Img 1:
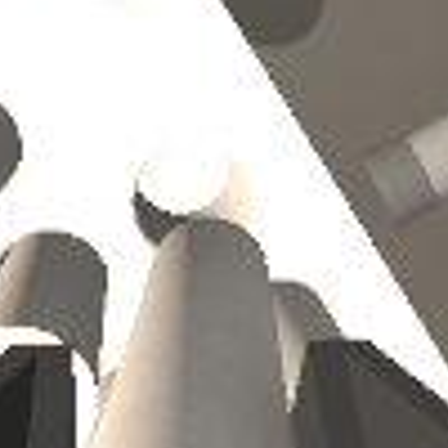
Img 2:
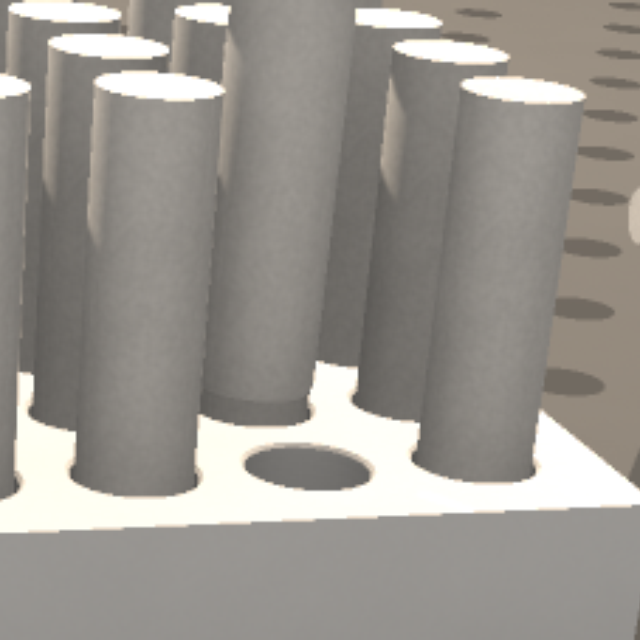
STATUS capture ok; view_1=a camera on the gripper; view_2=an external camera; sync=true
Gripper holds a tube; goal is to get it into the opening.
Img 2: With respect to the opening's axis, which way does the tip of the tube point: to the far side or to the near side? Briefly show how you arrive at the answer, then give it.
If it were straight, the tube would be seen about 72° from end-on
It's seen about 76° from end-on
Its tail end leans 76 - 72 = 4° to the far side, so its tip points to the near side
Answer: Near side

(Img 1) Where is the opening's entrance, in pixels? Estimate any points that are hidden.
(194, 202)

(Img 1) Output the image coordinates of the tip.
(209, 272)

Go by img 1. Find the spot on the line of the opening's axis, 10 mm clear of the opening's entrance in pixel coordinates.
(199, 217)

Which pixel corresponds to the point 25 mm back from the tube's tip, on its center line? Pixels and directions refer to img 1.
(204, 337)

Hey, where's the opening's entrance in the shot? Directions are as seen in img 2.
(307, 465)

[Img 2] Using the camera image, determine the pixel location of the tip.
(252, 387)

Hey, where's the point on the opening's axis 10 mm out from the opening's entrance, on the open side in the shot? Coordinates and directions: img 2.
(316, 374)

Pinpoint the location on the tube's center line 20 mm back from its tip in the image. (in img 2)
(273, 192)

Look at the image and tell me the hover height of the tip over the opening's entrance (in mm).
7.9

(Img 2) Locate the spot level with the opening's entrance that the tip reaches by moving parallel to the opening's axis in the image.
(246, 460)

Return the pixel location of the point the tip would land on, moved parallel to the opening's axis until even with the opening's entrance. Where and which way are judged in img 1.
(204, 257)

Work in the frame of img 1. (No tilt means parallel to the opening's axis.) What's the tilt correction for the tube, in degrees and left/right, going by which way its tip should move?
5° left

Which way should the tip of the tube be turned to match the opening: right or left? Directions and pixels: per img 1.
Left

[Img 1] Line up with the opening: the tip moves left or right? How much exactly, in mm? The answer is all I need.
1.2 mm left
